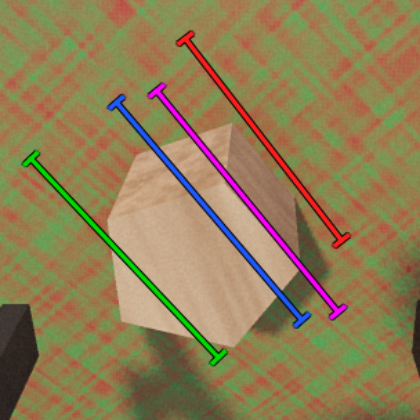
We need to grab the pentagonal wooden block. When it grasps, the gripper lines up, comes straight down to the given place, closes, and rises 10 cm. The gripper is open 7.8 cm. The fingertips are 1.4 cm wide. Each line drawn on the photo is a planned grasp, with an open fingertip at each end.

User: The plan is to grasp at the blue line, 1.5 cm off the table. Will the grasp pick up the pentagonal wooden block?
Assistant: Yes.
